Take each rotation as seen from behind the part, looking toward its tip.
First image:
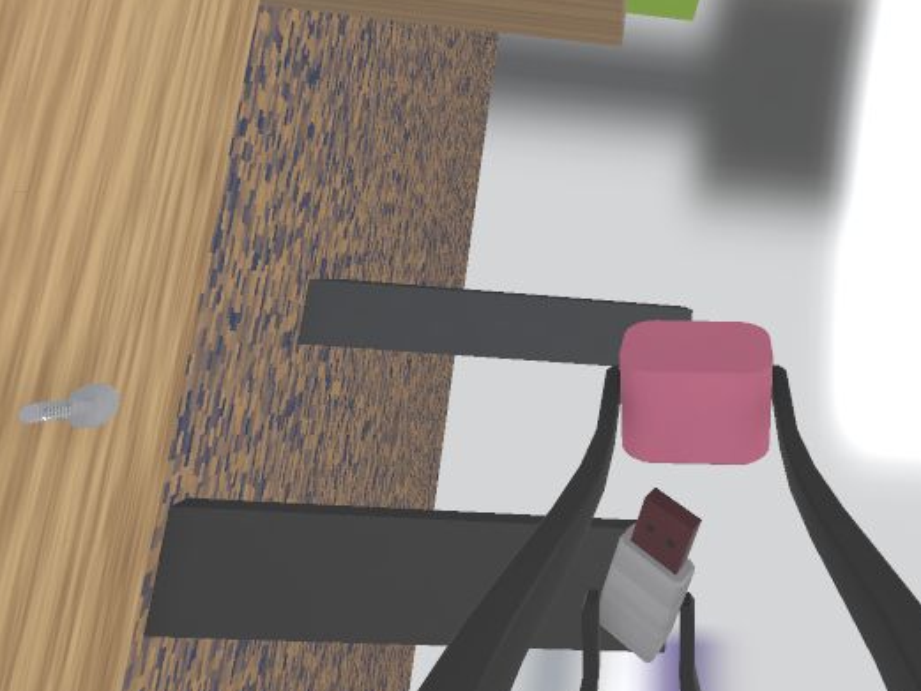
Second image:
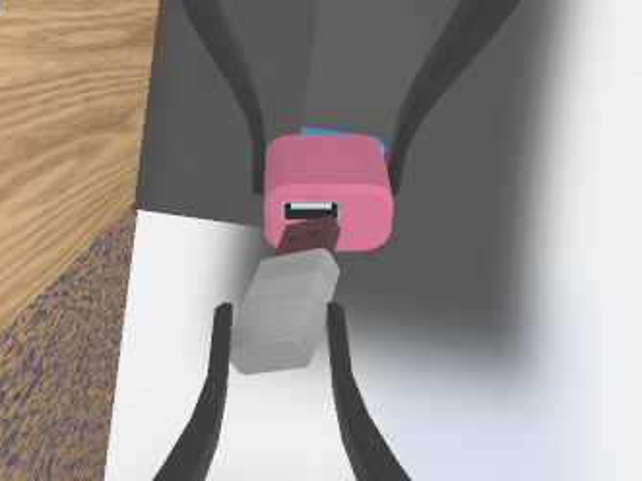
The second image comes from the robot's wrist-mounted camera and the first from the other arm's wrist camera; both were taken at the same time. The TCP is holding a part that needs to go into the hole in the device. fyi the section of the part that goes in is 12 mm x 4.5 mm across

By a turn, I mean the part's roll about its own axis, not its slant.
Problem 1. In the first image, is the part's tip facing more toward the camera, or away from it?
toward
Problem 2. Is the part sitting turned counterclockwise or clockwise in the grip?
counterclockwise
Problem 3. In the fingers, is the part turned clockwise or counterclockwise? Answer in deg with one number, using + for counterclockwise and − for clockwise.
28.3
